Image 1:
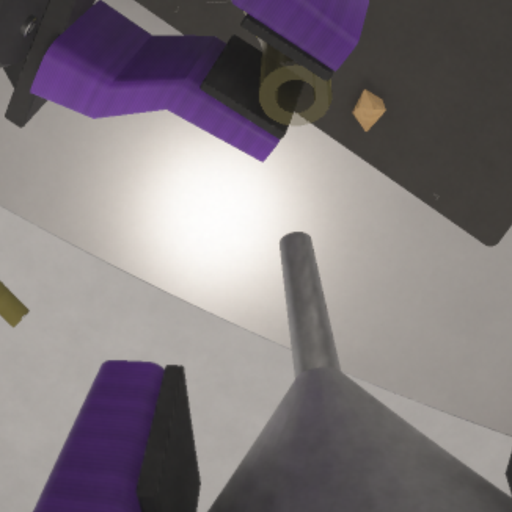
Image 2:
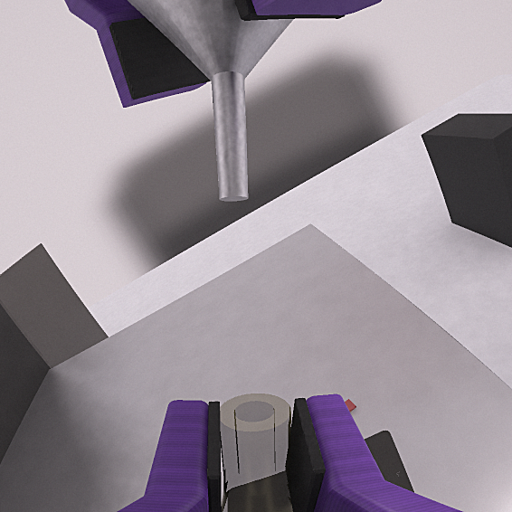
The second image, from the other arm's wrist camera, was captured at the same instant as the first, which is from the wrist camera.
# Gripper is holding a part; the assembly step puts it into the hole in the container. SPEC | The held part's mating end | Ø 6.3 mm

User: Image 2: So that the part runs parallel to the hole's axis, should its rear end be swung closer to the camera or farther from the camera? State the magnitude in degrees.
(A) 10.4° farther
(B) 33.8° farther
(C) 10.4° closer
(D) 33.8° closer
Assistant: C
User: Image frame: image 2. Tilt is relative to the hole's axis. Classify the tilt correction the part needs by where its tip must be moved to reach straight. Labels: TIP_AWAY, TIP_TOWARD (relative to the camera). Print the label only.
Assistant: TIP_AWAY
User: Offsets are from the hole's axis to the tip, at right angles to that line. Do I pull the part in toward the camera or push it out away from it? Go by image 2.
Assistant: Push it out away from the camera, 1.0 mm.
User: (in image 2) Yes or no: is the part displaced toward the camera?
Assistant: Yes
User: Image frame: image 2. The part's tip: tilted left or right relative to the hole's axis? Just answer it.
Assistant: Left
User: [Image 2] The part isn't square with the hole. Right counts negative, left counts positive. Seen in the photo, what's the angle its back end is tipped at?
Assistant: -1.6°
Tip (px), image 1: [295, 241]
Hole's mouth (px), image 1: [295, 96]
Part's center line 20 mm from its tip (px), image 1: [314, 356]
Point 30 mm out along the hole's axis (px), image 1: [295, 195]
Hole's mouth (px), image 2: [254, 411]
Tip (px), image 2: [233, 198]
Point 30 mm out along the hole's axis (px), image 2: [246, 267]
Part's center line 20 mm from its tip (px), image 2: [228, 94]
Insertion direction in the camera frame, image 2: [0.08, 0.99, 0.14]
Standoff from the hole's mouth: 42.5 mm
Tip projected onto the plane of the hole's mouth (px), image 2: [248, 413]
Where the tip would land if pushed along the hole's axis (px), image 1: [295, 89]
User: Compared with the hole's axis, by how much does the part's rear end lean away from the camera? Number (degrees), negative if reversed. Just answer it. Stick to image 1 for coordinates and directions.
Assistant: 7.2
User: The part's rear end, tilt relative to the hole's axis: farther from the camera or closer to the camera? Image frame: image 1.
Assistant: Farther
